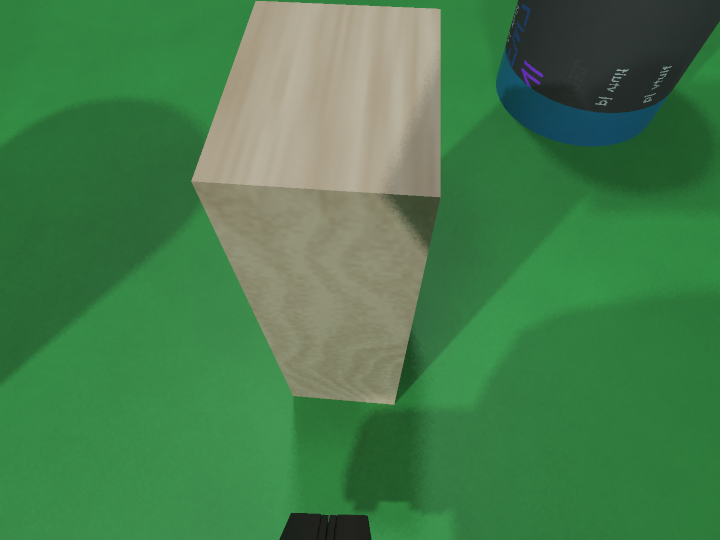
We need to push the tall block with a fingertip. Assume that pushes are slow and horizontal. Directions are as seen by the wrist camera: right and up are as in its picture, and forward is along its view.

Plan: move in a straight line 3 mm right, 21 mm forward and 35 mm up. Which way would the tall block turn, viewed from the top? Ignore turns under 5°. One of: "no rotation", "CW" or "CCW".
no rotation

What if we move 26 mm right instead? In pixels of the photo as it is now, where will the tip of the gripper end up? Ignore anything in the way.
(464, 537)
